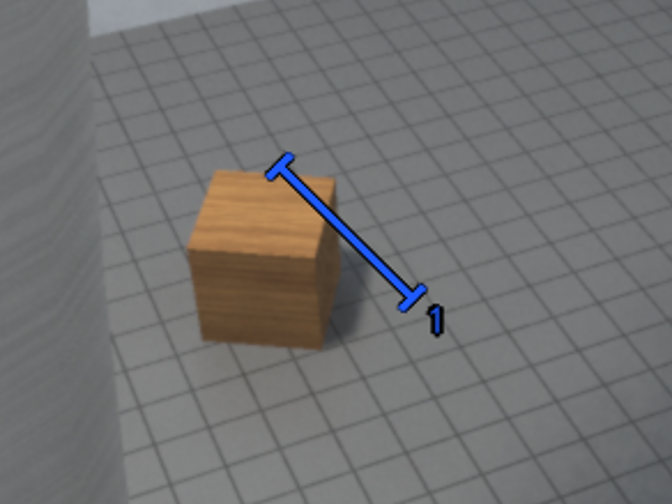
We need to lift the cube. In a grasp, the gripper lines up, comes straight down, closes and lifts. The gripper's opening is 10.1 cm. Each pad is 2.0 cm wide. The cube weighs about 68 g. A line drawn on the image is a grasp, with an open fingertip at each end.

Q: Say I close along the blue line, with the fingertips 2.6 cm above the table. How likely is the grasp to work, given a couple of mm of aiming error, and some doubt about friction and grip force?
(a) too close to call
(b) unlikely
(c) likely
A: b
